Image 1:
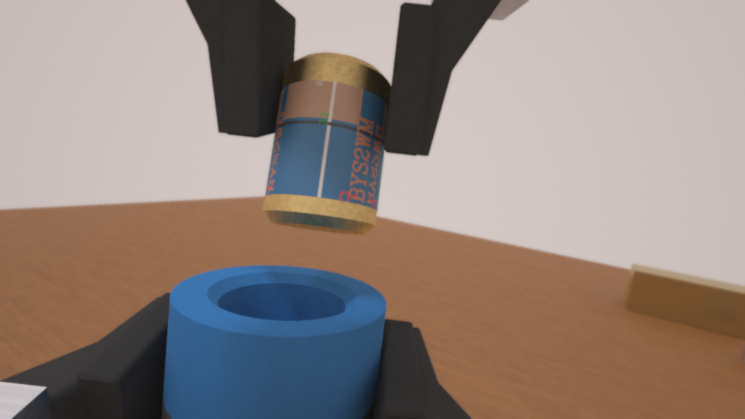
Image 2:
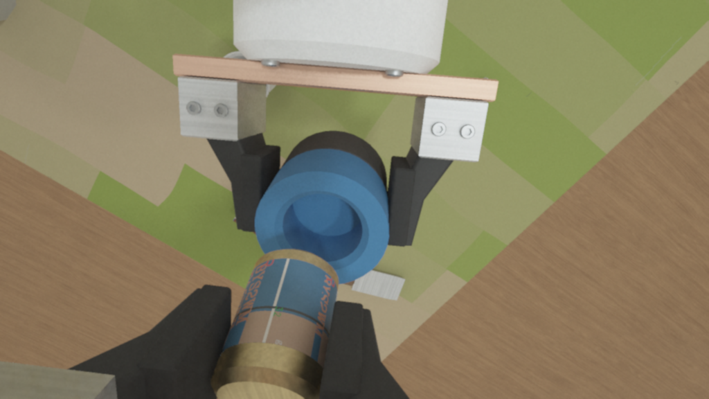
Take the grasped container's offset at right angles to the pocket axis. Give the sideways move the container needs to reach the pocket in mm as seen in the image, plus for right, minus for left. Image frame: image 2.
+3.4 mm
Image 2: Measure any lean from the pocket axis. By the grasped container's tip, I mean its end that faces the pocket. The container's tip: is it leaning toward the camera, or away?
toward
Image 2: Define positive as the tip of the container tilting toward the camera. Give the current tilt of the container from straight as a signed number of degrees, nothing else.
11
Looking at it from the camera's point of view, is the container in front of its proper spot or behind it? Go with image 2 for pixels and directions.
behind
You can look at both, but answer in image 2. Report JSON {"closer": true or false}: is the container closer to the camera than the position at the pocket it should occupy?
{"closer": false}
